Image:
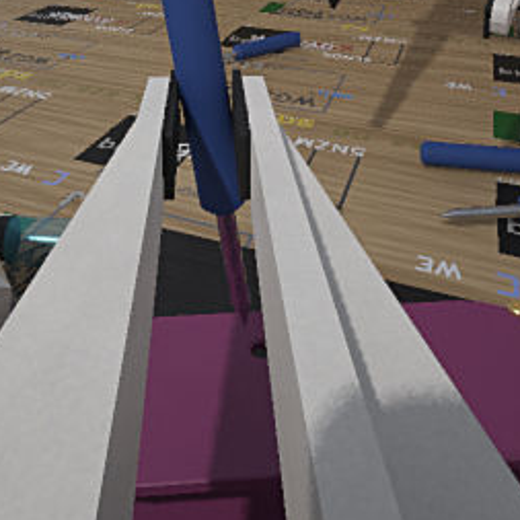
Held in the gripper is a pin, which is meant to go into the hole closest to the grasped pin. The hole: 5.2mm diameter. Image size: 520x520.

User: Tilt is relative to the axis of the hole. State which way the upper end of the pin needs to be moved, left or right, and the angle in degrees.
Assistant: Right, 8.9 degrees
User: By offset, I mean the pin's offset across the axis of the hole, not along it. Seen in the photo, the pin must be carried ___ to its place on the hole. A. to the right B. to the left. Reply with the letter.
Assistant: A
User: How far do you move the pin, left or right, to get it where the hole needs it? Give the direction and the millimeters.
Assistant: 4 mm right
